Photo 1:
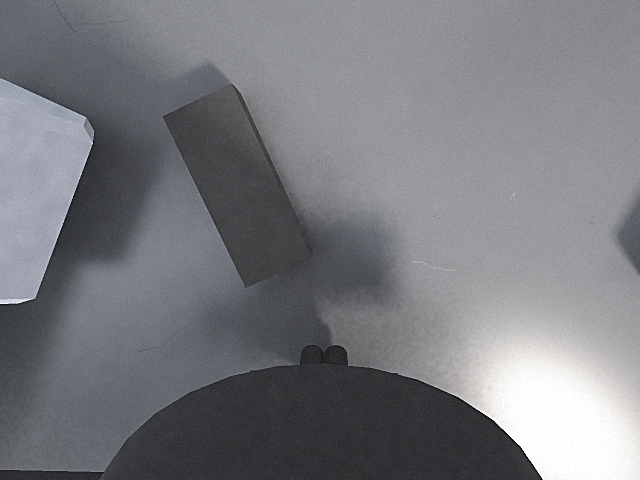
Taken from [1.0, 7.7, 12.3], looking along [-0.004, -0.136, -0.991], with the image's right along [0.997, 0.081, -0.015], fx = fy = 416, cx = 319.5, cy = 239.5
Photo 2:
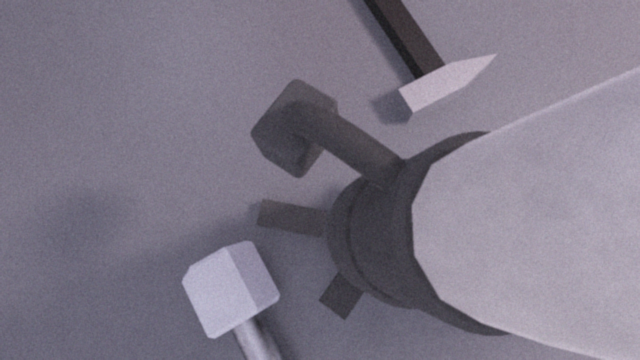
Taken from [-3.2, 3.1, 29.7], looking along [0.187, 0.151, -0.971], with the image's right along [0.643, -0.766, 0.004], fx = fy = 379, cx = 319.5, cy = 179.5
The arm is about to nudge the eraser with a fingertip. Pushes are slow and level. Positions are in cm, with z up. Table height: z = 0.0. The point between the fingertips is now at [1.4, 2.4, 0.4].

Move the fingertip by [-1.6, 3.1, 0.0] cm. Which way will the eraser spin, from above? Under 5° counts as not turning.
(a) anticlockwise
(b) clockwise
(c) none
c

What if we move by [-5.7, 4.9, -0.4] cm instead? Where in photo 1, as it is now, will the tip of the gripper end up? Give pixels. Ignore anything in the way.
[144, 182]
